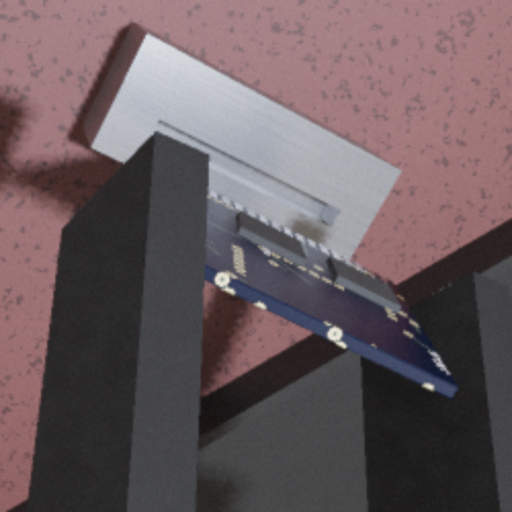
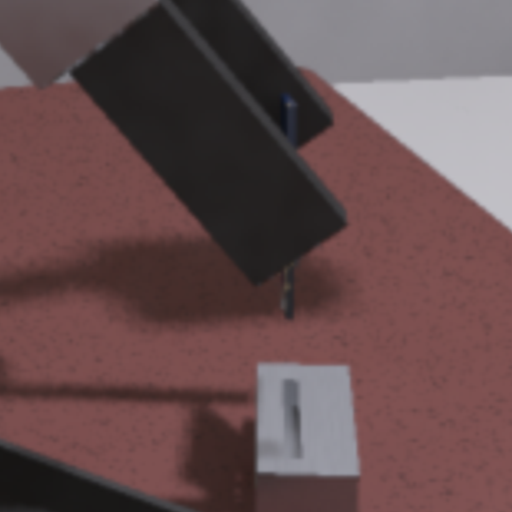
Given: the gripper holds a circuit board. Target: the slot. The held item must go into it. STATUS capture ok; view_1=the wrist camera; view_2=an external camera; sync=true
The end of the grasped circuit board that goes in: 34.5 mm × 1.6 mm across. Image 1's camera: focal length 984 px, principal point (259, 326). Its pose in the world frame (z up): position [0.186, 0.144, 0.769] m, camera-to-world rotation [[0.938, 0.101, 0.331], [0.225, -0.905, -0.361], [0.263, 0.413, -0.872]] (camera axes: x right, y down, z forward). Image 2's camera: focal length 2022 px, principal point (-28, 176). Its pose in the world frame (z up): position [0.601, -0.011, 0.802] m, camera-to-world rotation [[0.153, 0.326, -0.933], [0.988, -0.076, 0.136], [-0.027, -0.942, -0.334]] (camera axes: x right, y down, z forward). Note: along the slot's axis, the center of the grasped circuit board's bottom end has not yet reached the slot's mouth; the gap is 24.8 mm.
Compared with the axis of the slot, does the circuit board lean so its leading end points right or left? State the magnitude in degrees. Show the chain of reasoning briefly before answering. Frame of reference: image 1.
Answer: Leading end at (288, 235)
30 mm back along its center line: (307, 294)
If it were straight, that would be at (360, 317)
The difference has a component of 51.8 px left
At about 7.99 px/mm, that's 51.8 / 7.99 = 6.5 mm
Its back end leans asin(6.5 / 30) = 13° that way, so its leading end points right
Final answer: 13 degrees right
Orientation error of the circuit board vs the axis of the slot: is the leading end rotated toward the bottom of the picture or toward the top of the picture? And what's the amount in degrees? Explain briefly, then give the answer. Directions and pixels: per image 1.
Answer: Leading end at (288, 235)
30 mm back along its center line: (307, 294)
If it were straight, that would be at (360, 317)
The difference has a component of 25.8 px toward the top of the picture
At about 7.66 px/mm, that's 25.8 / 7.66 = 3.4 mm
Its back end leans asin(3.4 / 30) = 7° that way, so its leading end points toward the bottom of the picture
Final answer: 7 degrees down
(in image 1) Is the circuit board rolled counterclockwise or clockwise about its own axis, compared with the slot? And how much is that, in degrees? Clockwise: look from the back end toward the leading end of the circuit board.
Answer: 1 degree counterclockwise
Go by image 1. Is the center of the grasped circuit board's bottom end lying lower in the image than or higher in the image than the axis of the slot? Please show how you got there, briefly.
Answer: Leading end at (288, 235), slot at (249, 175)
Gap along the axis ≈ 24.8 mm
Pushed straight in, it lands at (246, 186)
Its miss has a component of 10.2 px toward the bottom of the picture
Scale that way ≈ 5.74 px/mm
Offset = 10.2 / 5.74 = 1.8 mm
Final answer: lower
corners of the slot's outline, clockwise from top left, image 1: (159, 119), (341, 210), (331, 227), (149, 138)
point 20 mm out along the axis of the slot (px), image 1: (283, 212)
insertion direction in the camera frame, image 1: [-0.26, -0.41, 0.87]
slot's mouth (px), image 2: (291, 417)
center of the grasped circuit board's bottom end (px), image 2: (286, 306)
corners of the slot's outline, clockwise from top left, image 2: (282, 379), (298, 379), (302, 458), (284, 457)
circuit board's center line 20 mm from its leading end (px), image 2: (287, 208)
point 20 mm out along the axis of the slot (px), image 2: (294, 328)
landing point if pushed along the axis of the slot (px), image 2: (283, 417)
